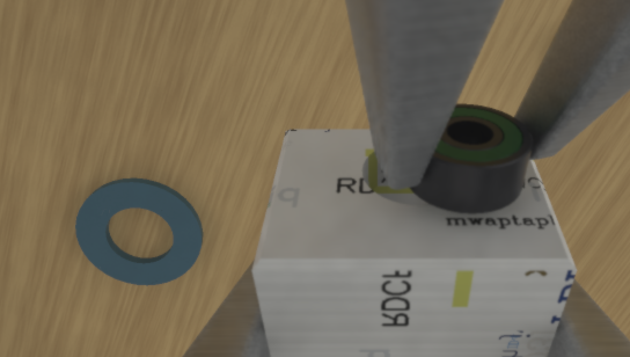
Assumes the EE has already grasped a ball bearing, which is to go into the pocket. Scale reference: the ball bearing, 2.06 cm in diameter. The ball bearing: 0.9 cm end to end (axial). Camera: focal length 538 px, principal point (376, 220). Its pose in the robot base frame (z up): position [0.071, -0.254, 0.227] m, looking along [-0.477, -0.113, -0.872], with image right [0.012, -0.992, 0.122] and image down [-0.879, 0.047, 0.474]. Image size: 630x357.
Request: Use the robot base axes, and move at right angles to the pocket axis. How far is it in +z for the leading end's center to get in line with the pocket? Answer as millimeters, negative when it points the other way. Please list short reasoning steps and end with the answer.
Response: Move right ≈ -8.2 mm, along [-0.02, -0.97, 0.26]
Move away from the camera ≈ 4.3 mm, along [0.21, -0.26, -0.94]
z: -8.2 × 0.26 + 4.3 × -0.94 = -6.2 mm
=> -6.2
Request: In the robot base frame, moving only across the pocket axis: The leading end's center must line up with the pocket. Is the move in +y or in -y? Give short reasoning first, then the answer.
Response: Move right ≈ -8.2 mm, along [-0.02, -0.97, 0.26]
Move away from the camera ≈ 4.3 mm, along [0.21, -0.26, -0.94]
y: -8.2 × -0.97 + 4.3 × -0.26 = 6.8 mm
=> +y
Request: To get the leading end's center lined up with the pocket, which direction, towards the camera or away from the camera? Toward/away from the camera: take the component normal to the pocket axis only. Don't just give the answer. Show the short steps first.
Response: Leading end at (463, 176), pocket at (417, 170)
Gap along the axis ≈ 2.4 mm
Pushed straight in, it lands at (461, 187)
Its miss has a component of 13.7 px towards the camera
Scale that way ≈ 3.22 px/mm
Offset = 13.7 / 3.22 = 4.3 mm
=> Away
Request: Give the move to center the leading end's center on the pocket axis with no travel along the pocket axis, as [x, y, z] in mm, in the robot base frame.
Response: [1.0, 6.9, -6.1]
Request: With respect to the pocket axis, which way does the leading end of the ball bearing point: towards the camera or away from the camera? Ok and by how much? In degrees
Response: Towards, 1 deg
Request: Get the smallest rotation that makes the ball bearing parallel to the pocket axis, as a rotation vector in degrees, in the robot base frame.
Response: [0, -1, 1]
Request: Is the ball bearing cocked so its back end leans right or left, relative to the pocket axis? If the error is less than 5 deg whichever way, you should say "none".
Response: none
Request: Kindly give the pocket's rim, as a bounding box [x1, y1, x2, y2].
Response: [362, 140, 474, 205]
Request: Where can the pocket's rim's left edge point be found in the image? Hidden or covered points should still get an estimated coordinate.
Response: (362, 165)
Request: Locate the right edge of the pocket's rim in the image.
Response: (474, 175)
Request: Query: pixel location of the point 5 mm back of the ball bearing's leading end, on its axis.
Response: (466, 152)
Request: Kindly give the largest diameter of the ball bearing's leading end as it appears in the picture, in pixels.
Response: 118 px
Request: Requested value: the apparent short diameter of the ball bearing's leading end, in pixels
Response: 66 px
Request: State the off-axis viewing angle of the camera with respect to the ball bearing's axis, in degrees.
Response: 56 deg
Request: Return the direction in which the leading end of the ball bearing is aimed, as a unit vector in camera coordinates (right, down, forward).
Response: [-0.02, 0.77, 0.64]
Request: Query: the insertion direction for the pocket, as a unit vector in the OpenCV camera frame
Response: [0.00, 0.76, 0.65]
